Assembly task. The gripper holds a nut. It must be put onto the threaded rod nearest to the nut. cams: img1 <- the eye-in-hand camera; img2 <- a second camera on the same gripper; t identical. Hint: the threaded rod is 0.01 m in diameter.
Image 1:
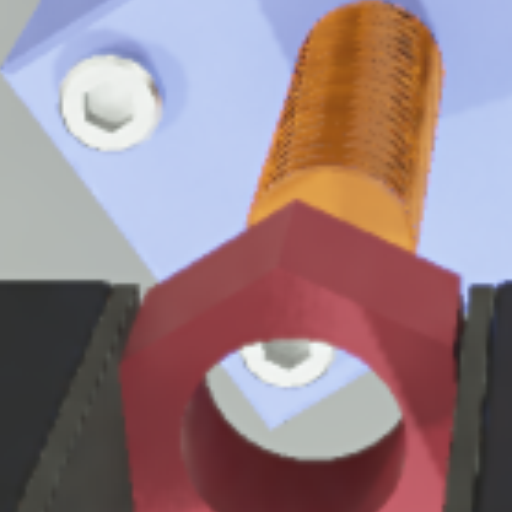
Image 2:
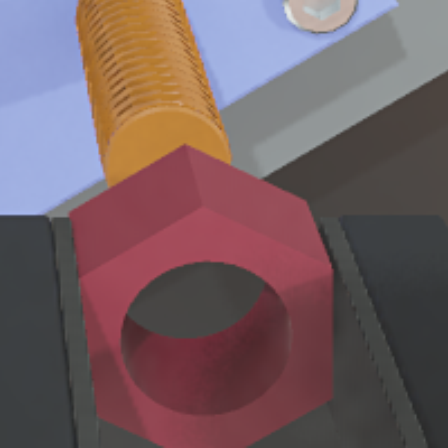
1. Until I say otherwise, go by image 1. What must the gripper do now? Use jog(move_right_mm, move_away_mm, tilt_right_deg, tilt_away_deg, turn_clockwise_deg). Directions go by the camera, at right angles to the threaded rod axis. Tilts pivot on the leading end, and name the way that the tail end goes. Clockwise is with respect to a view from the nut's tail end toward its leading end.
jog(-0.4, 0.0, 0, 0, 0)
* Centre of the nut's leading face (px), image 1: (311,363)
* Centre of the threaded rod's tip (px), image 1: (329,247)
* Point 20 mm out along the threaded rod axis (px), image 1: (291,415)
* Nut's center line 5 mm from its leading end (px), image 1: (301,409)
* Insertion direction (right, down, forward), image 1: [0.00, -0.27, 0.96]
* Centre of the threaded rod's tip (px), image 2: (167,166)
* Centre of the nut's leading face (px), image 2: (187,266)
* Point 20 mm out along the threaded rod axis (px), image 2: (206,317)
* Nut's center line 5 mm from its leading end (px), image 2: (198,308)
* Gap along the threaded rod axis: 14.1 mm
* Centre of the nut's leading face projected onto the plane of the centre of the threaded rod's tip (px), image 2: (162,164)
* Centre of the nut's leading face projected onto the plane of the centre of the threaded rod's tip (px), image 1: (337,248)
